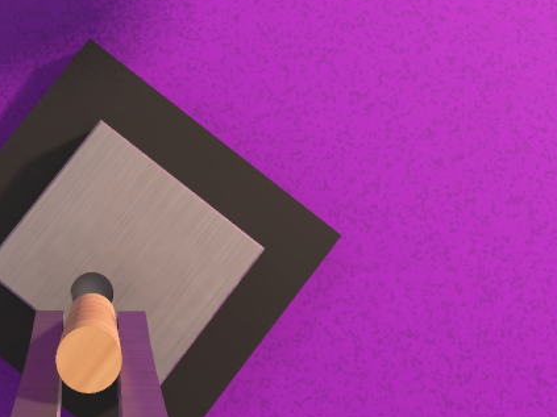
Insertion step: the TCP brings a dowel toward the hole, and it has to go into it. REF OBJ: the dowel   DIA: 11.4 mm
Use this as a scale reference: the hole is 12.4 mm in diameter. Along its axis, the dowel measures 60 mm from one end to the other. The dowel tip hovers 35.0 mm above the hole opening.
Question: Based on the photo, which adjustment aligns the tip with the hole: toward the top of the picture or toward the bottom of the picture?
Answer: up

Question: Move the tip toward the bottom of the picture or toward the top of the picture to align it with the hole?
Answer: up

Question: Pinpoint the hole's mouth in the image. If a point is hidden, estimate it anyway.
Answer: x=91, y=293

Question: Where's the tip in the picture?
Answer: x=91, y=316

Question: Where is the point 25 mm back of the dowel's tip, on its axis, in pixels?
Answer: x=90, y=330

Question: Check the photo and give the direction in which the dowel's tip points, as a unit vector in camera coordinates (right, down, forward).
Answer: [-0.02, 0.07, 1.00]

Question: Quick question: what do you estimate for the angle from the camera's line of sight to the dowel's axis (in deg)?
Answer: 7

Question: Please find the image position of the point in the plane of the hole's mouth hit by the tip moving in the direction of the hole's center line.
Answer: x=91, y=301

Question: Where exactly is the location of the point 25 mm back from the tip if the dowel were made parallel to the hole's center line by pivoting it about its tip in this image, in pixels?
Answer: x=91, y=330

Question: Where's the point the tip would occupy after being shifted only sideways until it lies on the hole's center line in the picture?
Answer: x=91, y=307

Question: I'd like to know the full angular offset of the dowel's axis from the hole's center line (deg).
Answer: 0
